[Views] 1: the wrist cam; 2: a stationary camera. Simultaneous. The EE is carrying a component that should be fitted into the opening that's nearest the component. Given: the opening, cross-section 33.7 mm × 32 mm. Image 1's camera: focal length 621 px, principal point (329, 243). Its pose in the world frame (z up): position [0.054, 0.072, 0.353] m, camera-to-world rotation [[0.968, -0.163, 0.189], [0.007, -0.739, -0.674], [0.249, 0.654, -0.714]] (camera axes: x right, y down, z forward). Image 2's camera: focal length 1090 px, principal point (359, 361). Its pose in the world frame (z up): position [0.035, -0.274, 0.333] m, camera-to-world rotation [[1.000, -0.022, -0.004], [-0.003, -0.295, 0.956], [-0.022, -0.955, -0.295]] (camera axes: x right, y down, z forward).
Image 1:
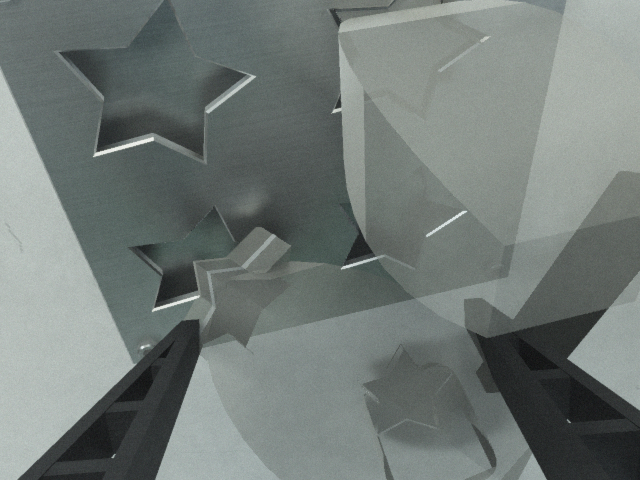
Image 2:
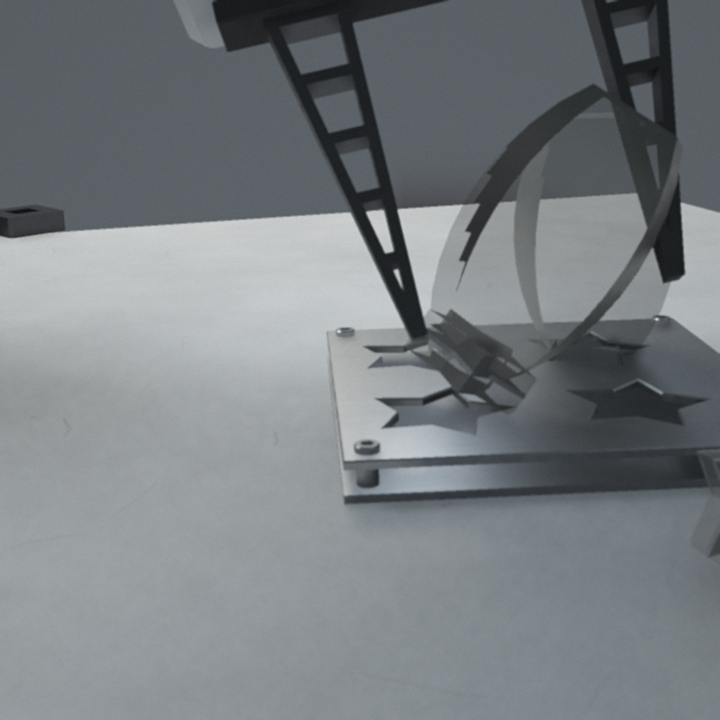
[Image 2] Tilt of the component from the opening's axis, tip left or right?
left
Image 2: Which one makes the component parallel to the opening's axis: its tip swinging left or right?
right
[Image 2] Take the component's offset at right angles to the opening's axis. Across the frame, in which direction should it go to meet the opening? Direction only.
left
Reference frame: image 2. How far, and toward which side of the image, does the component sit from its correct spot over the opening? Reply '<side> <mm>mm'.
right 4.1mm
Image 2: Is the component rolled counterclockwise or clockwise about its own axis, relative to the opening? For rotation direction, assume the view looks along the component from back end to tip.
clockwise
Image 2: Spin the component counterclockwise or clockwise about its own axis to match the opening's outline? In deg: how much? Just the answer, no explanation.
counterclockwise, 28°
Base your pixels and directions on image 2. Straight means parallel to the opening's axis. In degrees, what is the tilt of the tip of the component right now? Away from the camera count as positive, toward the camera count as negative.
-3°
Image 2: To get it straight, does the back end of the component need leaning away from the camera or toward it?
Toward the camera
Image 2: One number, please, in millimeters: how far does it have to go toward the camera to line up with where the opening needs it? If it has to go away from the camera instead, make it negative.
+1.1 mm
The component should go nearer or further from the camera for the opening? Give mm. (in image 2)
Nearer, 1.1 mm.
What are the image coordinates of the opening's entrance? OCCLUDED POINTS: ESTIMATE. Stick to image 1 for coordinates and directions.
(204, 267)
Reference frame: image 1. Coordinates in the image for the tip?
(226, 285)
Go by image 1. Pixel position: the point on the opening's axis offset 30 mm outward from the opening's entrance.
(220, 369)
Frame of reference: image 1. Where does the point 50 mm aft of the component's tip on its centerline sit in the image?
(404, 414)
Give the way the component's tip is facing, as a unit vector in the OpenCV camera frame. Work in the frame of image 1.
[-0.75, -0.45, 0.49]
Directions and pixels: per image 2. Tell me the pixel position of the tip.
(457, 376)
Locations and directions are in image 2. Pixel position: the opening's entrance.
(439, 410)
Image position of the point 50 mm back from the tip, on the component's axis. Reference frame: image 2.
(581, 198)
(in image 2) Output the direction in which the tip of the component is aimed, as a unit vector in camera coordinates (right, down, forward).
[-0.54, 0.81, 0.24]
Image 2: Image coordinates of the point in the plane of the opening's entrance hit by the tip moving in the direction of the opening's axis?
(457, 408)
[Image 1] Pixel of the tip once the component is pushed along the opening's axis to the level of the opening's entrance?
(222, 261)
